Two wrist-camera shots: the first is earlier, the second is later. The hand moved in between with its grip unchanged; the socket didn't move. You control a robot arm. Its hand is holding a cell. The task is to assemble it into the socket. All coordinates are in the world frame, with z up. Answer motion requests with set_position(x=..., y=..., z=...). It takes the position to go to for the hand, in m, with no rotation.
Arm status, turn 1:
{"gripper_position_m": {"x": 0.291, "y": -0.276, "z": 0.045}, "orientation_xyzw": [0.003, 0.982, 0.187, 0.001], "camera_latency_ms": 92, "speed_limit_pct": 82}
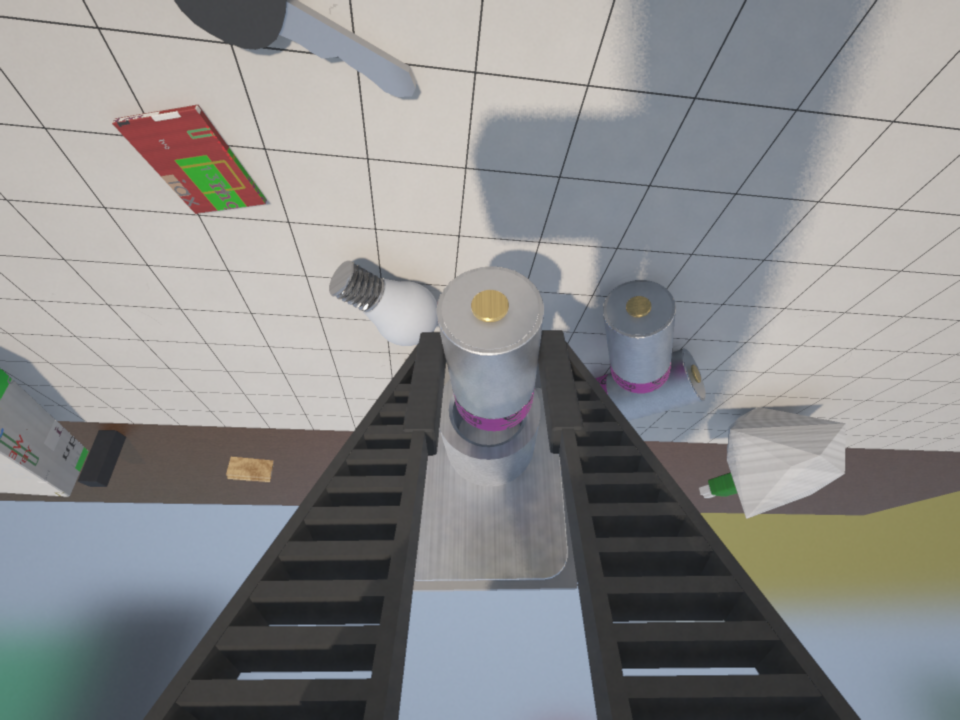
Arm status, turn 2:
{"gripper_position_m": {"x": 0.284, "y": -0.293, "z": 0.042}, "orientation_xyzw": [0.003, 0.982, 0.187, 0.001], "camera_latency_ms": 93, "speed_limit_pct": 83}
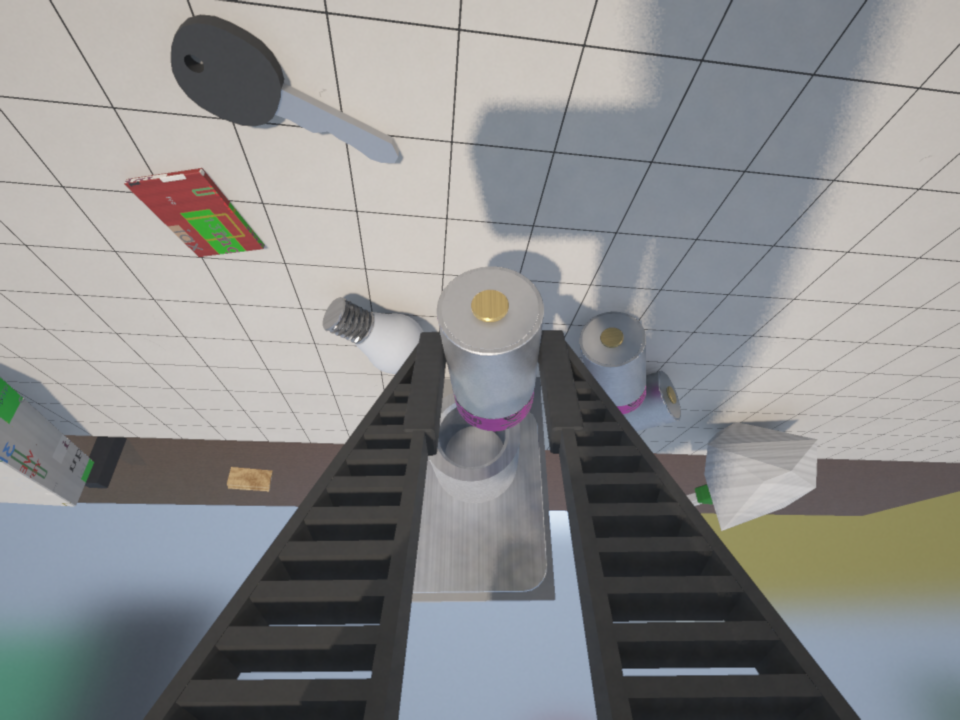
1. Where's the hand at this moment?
{"x": 0.284, "y": -0.293, "z": 0.042}

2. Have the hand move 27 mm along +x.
set_position(x=0.311, y=-0.293, z=0.042)
